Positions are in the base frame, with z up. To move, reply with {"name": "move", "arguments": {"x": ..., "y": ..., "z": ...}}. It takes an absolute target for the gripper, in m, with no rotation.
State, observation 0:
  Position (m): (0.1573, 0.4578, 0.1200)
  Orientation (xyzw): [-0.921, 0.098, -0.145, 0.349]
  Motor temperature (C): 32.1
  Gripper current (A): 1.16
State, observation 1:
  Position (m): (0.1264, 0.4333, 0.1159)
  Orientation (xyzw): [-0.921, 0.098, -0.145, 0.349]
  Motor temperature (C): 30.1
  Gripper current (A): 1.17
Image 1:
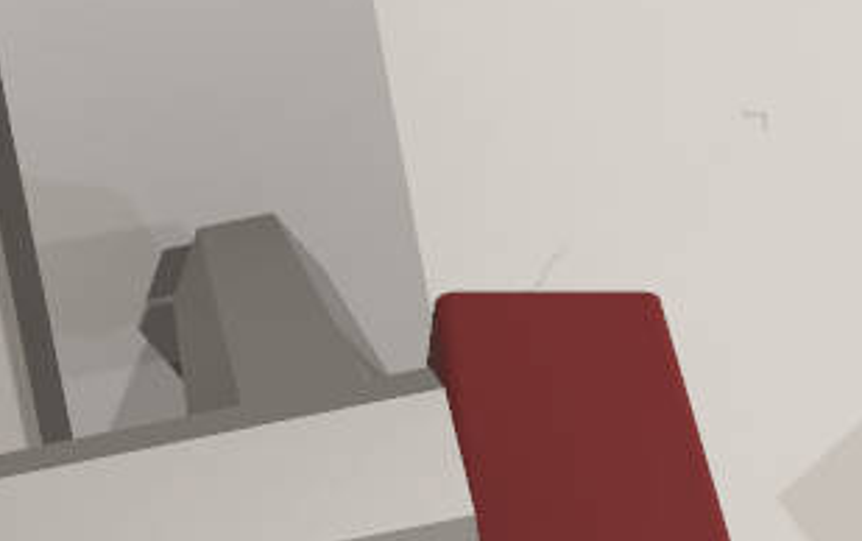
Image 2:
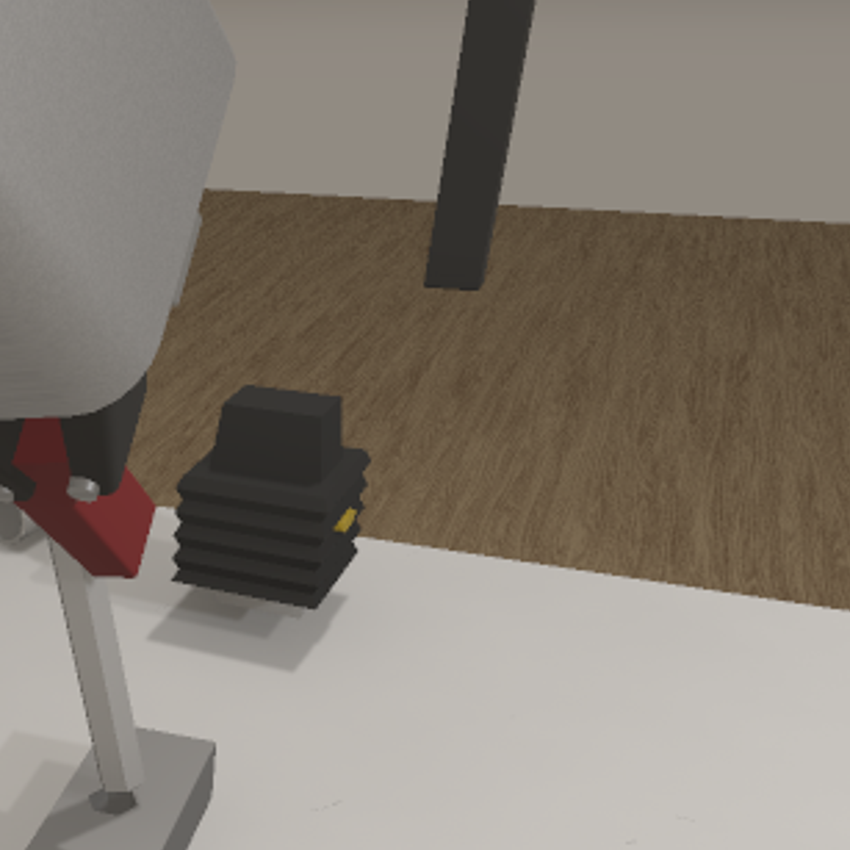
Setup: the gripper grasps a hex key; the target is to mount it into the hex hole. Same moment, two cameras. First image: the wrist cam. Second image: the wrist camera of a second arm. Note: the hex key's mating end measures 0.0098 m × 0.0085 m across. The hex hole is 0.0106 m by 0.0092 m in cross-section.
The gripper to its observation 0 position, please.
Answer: {"name": "move", "arguments": {"x": 0.1573, "y": 0.4578, "z": 0.1200}}

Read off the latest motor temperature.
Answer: 30.1 C
